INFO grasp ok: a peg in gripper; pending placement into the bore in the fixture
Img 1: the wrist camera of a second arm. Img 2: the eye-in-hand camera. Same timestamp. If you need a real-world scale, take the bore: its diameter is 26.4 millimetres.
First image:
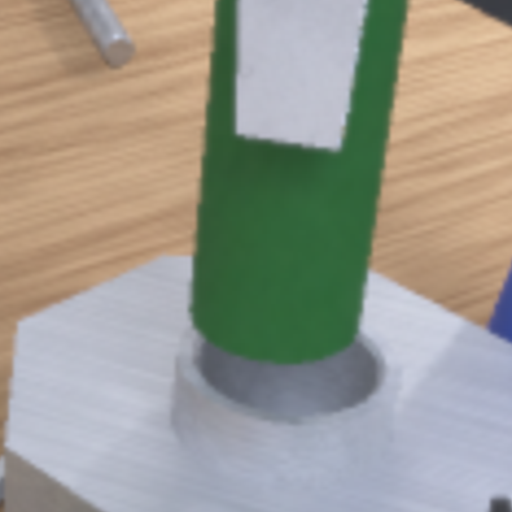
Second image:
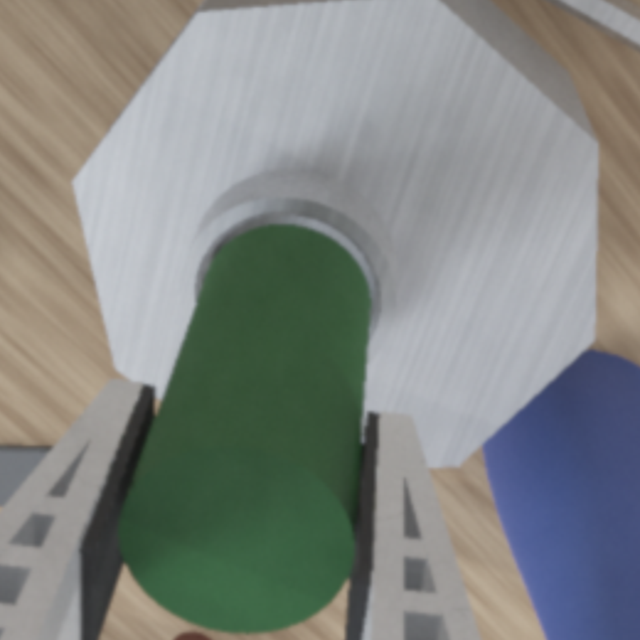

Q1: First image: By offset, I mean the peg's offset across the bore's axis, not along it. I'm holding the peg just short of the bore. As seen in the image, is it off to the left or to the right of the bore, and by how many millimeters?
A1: To the left, 3 mm
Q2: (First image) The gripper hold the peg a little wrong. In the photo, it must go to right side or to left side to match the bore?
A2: Right side
